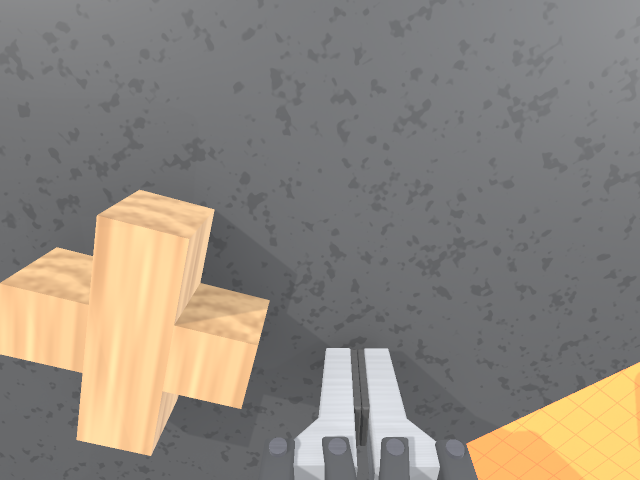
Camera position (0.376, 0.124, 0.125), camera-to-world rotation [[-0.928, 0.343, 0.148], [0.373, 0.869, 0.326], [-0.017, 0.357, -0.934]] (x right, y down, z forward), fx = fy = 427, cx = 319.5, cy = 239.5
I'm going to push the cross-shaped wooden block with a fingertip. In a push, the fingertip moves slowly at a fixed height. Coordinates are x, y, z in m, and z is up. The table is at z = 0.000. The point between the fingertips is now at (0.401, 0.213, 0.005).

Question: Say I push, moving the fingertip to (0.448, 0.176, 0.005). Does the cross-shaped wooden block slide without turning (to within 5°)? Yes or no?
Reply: Yes

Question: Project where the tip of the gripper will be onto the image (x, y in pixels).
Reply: (182, 321)

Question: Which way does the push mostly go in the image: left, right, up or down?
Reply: left

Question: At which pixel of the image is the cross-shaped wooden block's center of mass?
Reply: (145, 324)

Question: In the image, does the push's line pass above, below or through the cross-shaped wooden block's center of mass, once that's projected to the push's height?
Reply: Through it

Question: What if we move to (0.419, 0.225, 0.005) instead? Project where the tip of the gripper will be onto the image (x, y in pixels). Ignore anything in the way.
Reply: (318, 407)

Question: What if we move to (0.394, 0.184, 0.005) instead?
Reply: (345, 290)

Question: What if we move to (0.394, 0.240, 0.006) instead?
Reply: (399, 423)
